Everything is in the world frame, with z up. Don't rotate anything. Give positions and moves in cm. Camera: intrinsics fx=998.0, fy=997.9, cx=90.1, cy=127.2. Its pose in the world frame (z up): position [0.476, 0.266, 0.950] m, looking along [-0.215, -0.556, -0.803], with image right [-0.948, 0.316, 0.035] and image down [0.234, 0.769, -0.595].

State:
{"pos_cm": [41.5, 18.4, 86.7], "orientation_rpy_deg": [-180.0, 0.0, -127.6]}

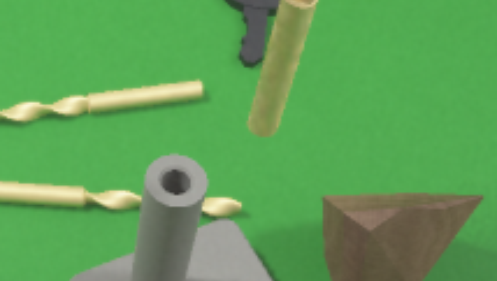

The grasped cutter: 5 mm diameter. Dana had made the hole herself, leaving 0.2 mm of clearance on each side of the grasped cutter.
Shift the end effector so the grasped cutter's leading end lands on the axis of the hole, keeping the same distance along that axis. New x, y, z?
[42.5, 17.7, 86.7]
